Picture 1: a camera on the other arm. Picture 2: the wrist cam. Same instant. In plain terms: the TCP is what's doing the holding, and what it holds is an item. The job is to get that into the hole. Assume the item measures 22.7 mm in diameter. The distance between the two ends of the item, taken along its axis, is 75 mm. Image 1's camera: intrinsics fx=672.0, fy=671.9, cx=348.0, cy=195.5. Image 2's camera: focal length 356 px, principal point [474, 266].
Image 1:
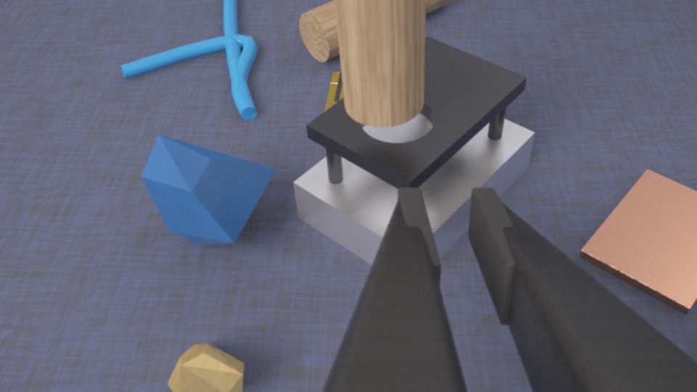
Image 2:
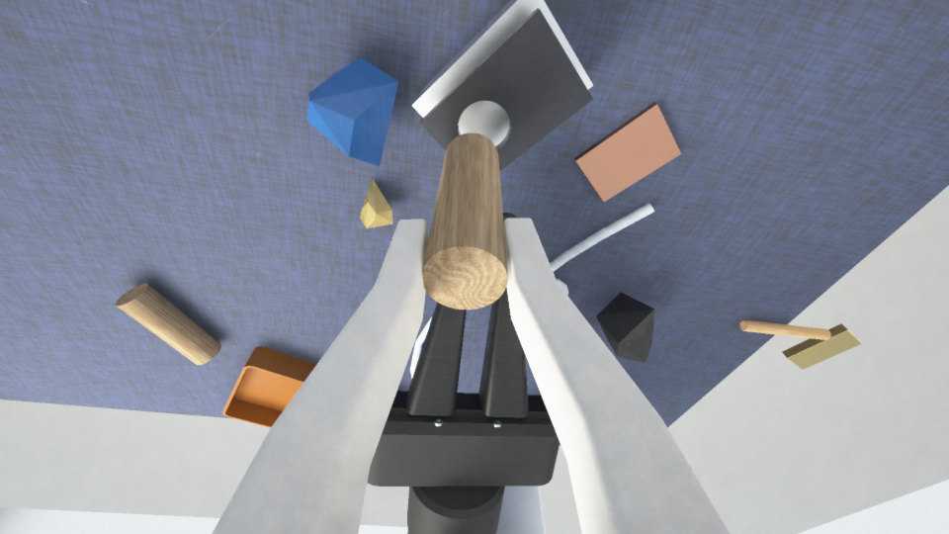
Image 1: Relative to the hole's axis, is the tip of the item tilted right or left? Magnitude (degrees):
1° right
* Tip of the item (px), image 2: [471, 159]
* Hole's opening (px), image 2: [484, 128]
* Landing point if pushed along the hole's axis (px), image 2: [471, 147]
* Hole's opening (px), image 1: [396, 118]
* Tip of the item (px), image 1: [383, 101]
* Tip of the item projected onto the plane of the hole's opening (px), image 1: [384, 137]

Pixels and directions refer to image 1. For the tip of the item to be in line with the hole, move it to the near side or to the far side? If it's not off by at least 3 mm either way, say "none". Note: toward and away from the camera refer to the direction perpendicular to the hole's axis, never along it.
Far side

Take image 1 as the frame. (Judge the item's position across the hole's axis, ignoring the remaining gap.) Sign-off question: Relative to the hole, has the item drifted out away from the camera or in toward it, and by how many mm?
In toward the camera, 9 mm
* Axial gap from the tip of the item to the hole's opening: 14 mm
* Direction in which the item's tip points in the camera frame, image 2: [0.02, -0.65, 0.76]
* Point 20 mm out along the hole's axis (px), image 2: [485, 146]
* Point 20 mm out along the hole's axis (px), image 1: [397, 64]
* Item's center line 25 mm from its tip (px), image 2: [470, 188]

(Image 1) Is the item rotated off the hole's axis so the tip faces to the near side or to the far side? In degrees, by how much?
1° to the far side
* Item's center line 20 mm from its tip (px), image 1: [381, 41]

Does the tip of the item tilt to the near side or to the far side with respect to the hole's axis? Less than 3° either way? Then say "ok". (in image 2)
ok

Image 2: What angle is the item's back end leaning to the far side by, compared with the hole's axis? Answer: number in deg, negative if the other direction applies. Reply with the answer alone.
0

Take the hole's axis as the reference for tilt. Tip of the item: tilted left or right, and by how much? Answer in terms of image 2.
Right by 2°

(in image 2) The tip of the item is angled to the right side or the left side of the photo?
It is angled to the right side.
